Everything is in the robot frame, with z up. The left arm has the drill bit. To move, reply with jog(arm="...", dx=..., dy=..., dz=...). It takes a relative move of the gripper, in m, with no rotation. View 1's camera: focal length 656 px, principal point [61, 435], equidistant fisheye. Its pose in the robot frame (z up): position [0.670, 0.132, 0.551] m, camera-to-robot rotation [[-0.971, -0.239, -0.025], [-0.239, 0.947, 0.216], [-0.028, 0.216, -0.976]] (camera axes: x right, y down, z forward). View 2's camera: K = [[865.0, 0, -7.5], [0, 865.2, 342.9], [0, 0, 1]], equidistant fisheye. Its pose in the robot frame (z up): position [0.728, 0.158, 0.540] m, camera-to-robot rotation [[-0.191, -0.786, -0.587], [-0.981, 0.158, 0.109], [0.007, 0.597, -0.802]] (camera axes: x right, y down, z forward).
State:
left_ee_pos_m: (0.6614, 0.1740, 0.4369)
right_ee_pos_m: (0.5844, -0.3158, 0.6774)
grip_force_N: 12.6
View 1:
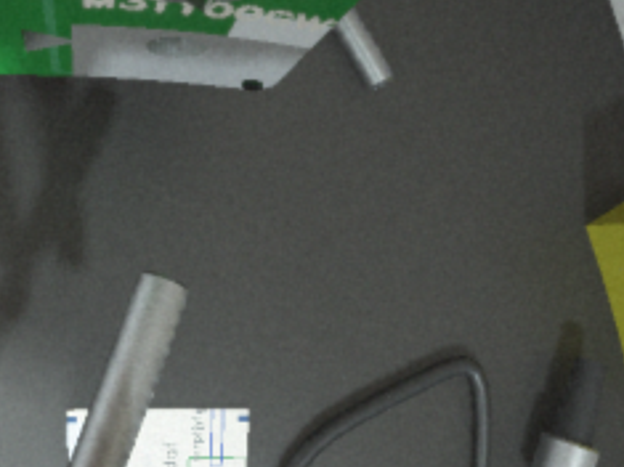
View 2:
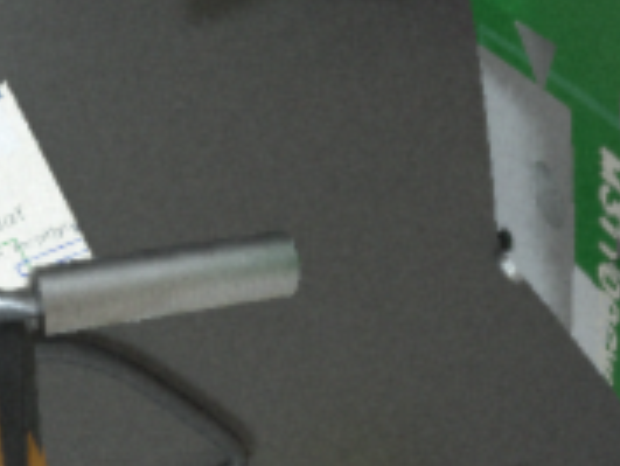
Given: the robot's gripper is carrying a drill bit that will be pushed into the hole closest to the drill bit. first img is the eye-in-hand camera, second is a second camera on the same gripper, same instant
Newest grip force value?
12.6 N
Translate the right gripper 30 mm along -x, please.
jog(arm="right", dx=-0.0300, dy=0.0000, dz=0.0000)
